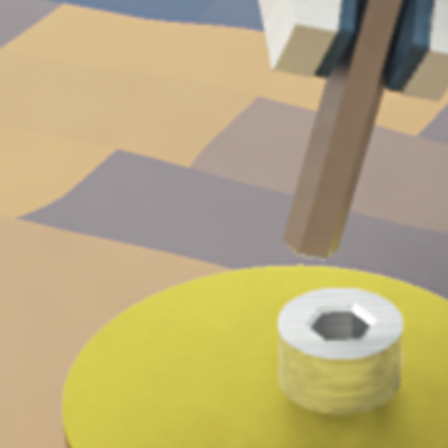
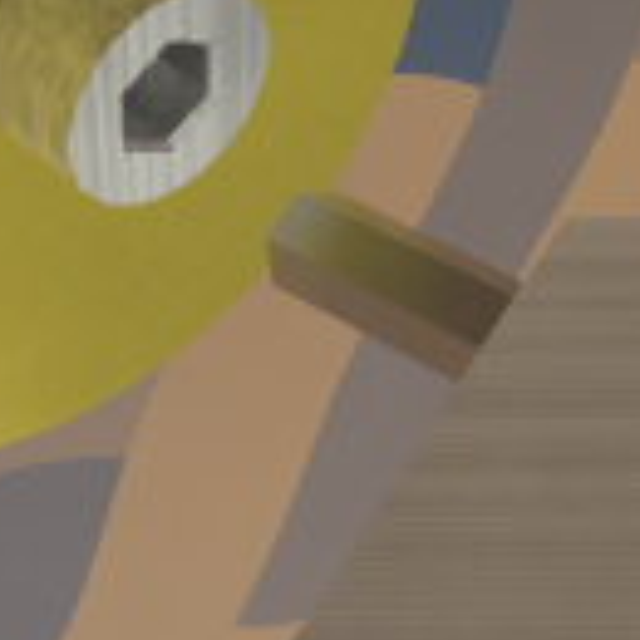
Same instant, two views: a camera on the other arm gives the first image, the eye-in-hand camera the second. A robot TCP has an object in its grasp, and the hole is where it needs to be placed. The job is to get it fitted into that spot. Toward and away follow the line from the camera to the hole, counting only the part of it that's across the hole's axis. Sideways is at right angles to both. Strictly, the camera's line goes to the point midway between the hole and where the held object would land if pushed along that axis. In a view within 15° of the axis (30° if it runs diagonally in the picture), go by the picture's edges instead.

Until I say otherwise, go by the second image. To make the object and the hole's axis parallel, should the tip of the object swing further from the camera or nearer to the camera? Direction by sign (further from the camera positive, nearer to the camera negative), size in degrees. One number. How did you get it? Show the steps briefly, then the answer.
If it were straight, the object would be seen about 59° from end-on
It's seen about 47° from end-on
Its rear end leans 59 - 47 = 12° nearer to the camera, so its tip points further from the camera
So: -12
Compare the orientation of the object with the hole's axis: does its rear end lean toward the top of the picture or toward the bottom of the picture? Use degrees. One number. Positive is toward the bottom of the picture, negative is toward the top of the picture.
-7
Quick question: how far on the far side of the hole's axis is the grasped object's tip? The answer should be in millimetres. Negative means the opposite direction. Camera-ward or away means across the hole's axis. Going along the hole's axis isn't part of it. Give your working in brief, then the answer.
The second image: tip at [303, 236], hole at [172, 97]
The first image: tip at [309, 247], hole at [340, 322]
Let g be the gap along the axis, d the offset away from the second image's camera, and s the offset downward in the second image
s ≈ 1.8 mm
In the second image it looks 9.3 mm out along the axis: 0.81 g + 0.59 d - 0.01 s = 9.3
In the first image it looks 7.6 mm out along the axis: 0.82 g - 0.38 d + 0.42 s = 7.6
Solving: g = 9.6 mm, d = 2.6 mm
So: 2.6
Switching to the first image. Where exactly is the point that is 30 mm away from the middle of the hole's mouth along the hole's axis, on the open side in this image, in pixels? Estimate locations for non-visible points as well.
[342, 60]
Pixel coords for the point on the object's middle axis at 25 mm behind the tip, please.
[373, 20]
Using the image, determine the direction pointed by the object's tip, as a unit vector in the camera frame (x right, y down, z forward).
[-0.24, 0.84, 0.49]
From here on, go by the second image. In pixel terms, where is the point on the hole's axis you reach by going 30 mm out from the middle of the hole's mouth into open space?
[608, 416]
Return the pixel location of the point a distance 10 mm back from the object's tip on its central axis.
[439, 306]
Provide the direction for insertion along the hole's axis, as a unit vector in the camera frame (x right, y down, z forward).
[-0.78, -0.52, 0.35]
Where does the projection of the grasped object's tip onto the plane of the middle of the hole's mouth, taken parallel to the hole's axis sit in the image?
[176, 142]
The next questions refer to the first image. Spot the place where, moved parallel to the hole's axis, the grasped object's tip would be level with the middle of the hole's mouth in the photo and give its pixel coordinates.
[309, 324]
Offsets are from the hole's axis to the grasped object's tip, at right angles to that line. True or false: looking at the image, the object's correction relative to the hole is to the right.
True
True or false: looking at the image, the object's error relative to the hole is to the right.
False
